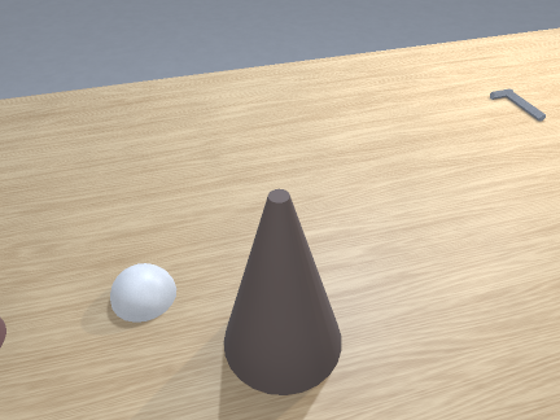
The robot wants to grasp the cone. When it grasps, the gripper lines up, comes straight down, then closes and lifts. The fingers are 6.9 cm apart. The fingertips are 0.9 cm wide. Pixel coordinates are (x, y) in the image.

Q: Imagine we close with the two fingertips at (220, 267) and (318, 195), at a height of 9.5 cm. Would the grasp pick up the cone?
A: Yes
